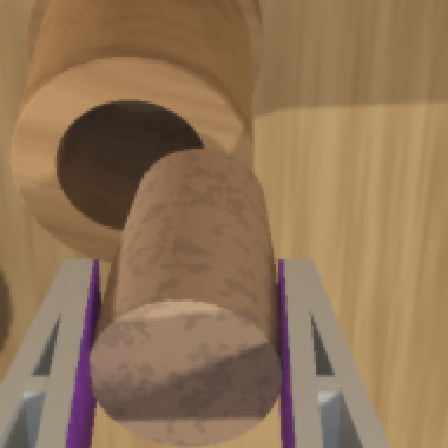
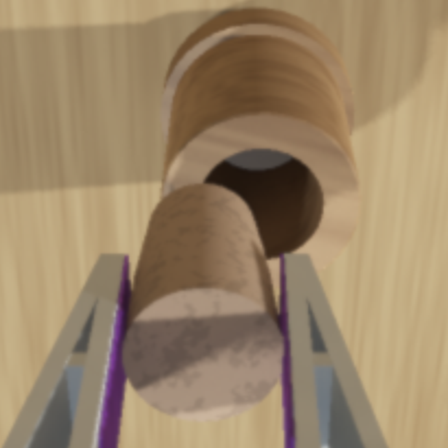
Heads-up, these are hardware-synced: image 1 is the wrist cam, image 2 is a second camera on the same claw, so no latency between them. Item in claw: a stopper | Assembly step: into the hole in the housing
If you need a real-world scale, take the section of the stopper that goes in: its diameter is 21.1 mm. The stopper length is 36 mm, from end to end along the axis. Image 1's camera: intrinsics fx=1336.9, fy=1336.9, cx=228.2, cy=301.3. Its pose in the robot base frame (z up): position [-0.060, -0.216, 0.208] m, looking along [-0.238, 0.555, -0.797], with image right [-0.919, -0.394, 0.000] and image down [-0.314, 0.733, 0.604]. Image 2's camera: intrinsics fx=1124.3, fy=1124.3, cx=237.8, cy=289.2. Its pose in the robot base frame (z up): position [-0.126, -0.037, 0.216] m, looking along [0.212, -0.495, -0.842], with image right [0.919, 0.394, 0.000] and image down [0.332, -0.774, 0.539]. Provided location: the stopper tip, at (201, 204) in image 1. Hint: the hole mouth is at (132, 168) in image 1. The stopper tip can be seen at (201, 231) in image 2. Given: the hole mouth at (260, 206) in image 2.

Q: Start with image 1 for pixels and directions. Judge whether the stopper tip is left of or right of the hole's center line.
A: Right

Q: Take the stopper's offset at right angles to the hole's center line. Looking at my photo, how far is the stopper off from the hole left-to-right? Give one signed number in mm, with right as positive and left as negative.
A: +9.8 mm

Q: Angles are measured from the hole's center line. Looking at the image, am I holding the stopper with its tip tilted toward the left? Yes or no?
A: No

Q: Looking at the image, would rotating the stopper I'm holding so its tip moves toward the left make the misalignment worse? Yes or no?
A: No
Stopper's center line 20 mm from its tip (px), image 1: (192, 293)
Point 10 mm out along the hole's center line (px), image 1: (128, 206)
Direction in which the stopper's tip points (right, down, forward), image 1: [0.04, -0.61, 0.79]
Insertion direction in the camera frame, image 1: [0.00, -0.60, 0.80]
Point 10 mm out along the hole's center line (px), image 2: (261, 235)
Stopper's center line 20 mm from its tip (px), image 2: (202, 296)
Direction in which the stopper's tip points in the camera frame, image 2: [-0.04, -0.53, 0.85]
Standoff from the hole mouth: 9.1 mm
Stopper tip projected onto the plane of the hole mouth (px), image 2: (203, 205)
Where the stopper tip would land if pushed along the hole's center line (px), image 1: (202, 169)
